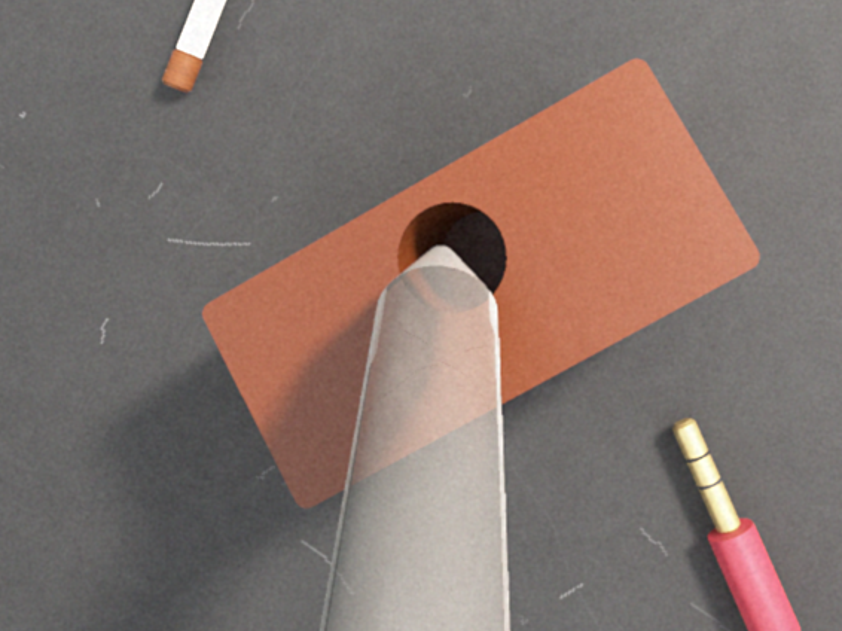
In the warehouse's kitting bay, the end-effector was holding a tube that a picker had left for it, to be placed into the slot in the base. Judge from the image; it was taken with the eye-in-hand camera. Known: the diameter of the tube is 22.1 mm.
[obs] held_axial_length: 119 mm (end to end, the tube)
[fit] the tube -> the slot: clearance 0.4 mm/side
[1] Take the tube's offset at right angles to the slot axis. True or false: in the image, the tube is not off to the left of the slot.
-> False

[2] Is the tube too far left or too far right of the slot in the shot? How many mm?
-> Left, 2 mm

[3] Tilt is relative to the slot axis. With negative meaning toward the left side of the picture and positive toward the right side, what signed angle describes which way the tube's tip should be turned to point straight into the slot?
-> +6°

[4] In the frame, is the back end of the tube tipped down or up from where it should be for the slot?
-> down

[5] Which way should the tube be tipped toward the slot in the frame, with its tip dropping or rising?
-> dropping

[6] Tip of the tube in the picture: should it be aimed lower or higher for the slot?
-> lower
